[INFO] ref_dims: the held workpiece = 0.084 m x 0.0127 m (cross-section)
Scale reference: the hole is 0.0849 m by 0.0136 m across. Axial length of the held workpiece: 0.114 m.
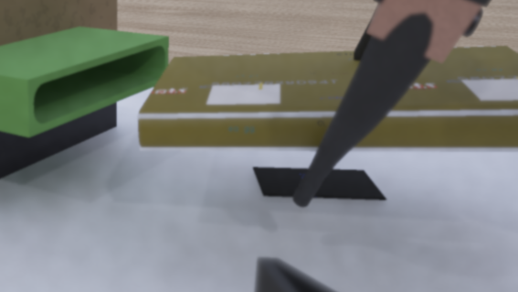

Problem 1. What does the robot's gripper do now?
Swing the held workpiece's tail end 10.2° down in the image and 19.1° closer to the camera, pivoting on its leading end. Move the held workpiece 2.9 mm up in the image. Then slide it straight in.

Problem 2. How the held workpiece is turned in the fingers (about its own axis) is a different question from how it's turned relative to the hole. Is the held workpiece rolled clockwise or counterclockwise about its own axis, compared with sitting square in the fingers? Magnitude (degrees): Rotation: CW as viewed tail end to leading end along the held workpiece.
clockwise, 33.0°

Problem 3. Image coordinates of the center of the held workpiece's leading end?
x=159, y=97

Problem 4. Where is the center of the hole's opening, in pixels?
x=107, y=80

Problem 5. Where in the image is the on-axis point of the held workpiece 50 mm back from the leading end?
x=314, y=94

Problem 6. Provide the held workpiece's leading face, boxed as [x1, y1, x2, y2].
[137, 58, 175, 148]

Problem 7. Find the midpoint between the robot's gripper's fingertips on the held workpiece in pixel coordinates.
x=332, y=123

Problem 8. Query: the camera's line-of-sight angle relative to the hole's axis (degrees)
57.6°

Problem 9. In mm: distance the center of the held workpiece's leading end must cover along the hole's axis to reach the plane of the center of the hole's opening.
22.1 mm
